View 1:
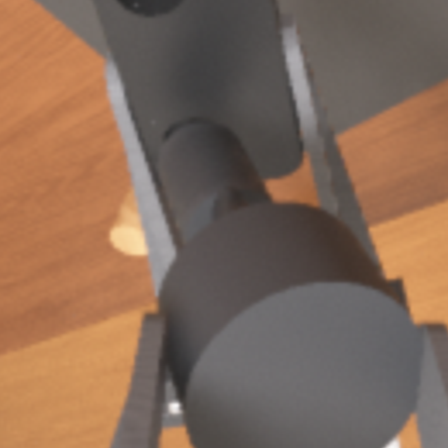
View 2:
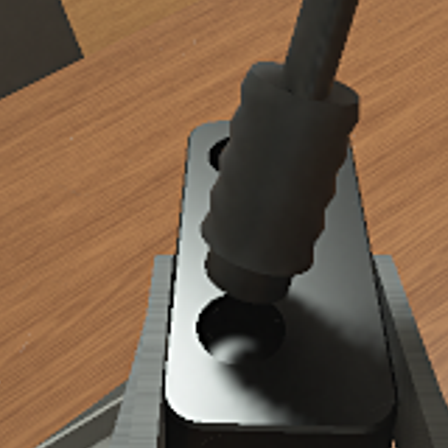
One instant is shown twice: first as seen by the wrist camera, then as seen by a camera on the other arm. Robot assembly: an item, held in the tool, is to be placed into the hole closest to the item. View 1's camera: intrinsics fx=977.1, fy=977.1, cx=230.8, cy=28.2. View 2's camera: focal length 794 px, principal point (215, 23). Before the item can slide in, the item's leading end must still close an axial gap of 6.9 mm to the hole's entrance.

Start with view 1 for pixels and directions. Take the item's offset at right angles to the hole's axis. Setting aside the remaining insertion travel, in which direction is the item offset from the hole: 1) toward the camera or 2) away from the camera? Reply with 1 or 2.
1
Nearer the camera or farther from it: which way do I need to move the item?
Farther from it.
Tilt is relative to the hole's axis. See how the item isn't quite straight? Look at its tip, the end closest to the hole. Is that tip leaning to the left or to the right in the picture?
Left
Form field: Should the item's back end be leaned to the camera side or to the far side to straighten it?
The back end should be leaned 19° to the far side.
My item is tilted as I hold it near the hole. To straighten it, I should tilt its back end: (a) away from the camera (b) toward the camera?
a
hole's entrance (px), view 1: (194, 140)
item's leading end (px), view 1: (194, 148)
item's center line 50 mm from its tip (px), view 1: (250, 268)
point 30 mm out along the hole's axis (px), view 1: (197, 240)
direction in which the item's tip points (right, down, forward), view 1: [-0.24, -0.33, 0.91]
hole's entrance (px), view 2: (240, 326)
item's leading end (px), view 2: (245, 278)
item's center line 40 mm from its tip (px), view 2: (311, 62)
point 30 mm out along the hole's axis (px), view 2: (242, 191)
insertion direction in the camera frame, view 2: [0.01, 0.88, 0.48]
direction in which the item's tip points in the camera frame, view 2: [-0.26, 0.94, 0.21]
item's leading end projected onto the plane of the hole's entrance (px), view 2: (245, 306)
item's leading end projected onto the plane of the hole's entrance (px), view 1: (194, 127)
